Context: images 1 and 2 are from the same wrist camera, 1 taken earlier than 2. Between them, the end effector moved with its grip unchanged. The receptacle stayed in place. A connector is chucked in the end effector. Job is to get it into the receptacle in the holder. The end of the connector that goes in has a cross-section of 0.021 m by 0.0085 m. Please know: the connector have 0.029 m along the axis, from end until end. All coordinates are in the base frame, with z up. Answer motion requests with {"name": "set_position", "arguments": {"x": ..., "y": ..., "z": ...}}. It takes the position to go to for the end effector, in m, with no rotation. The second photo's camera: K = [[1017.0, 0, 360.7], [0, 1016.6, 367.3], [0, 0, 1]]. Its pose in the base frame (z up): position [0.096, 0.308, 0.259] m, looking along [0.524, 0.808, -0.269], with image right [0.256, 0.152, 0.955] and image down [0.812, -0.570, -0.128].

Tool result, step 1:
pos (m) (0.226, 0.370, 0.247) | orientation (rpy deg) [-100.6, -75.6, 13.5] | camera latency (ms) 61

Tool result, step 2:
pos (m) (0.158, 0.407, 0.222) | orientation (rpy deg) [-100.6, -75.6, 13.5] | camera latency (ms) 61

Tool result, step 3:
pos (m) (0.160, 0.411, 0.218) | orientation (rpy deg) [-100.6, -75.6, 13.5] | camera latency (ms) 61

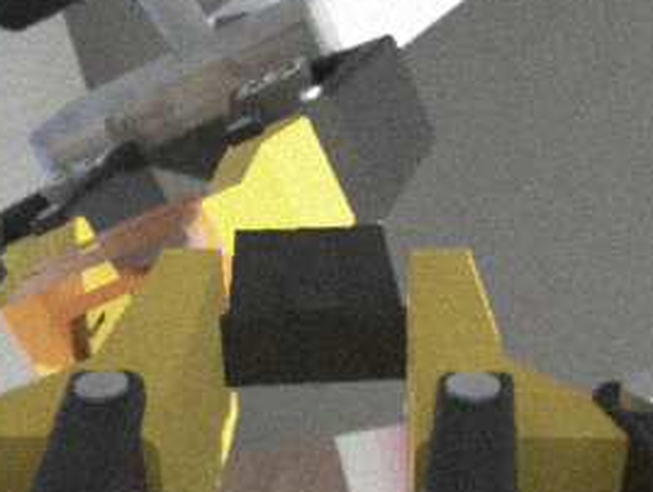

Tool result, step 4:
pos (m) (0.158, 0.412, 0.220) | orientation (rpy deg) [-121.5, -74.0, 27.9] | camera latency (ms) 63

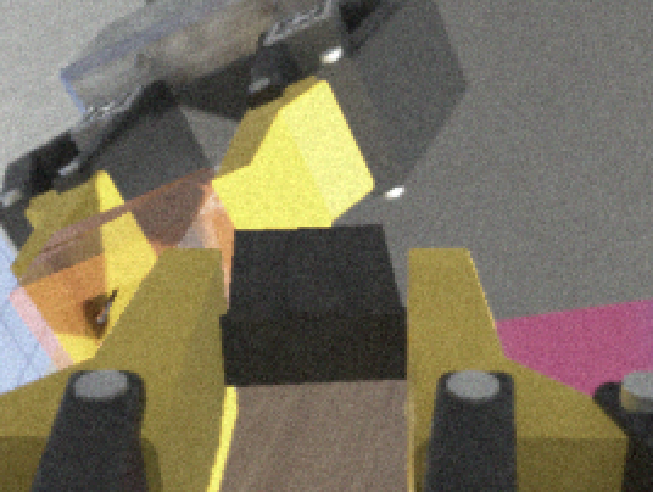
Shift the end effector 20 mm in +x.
{"name": "set_position", "arguments": {"x": 0.178, "y": 0.412, "z": 0.220}}
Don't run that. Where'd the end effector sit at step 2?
(0.158, 0.407, 0.222)
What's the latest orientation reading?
[-121.5, -74.0, 27.9]
